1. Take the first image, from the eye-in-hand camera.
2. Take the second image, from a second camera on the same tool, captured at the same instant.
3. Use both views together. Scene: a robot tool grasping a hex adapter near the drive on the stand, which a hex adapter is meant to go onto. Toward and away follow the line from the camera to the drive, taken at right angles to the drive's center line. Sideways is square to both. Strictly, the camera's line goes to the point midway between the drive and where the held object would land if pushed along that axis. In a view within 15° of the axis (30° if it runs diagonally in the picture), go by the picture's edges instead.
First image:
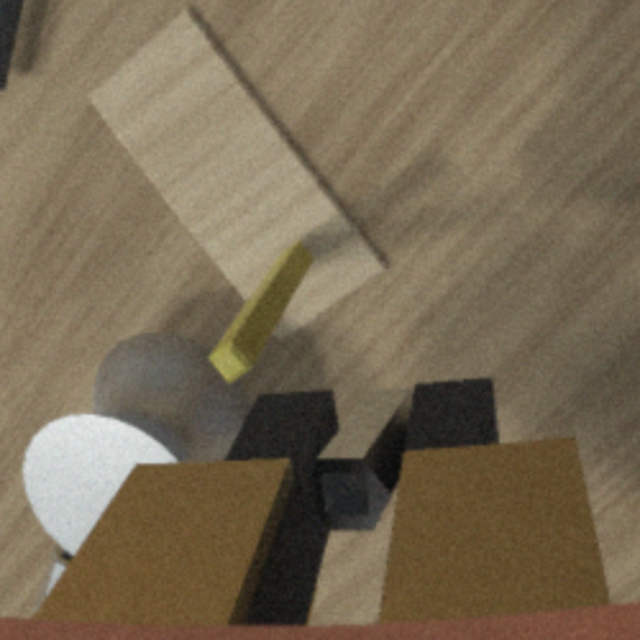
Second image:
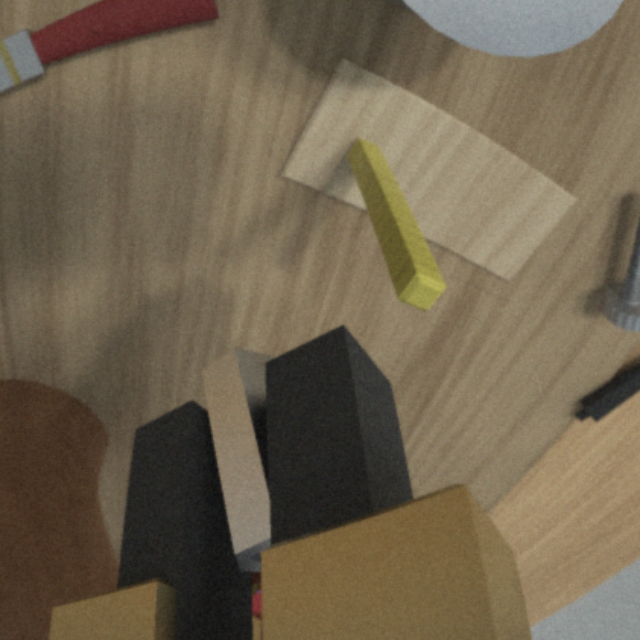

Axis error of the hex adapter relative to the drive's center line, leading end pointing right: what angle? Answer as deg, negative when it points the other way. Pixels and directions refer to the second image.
-9
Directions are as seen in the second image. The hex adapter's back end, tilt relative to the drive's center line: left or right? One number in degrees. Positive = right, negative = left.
9
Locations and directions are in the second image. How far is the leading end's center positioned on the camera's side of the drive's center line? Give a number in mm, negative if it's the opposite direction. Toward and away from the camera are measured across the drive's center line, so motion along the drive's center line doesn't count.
-4.0
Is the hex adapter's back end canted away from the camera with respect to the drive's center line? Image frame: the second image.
Yes
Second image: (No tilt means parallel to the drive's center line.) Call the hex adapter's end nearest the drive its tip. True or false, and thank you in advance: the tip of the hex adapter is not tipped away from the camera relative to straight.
True
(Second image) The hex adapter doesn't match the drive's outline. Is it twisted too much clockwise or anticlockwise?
clockwise
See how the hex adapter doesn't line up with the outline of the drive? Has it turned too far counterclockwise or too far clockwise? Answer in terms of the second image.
clockwise
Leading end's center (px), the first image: (395, 419)
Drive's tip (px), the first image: (229, 364)
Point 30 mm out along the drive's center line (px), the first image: (179, 445)
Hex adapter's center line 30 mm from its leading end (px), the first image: (349, 489)
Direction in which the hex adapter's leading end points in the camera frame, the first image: [0.11, -0.10, 0.99]
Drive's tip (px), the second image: (423, 296)
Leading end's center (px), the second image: (239, 375)
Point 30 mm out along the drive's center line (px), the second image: (472, 439)
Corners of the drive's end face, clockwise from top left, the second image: (419, 279), (444, 291), (427, 312), (402, 302)
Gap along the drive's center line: 7.6 mm
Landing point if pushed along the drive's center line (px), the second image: (240, 344)
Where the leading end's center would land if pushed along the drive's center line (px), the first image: (400, 399)
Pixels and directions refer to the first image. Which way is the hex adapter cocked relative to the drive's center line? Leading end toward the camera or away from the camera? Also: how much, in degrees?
Away, 5 degrees
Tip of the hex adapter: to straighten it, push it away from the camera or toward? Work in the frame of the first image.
Toward
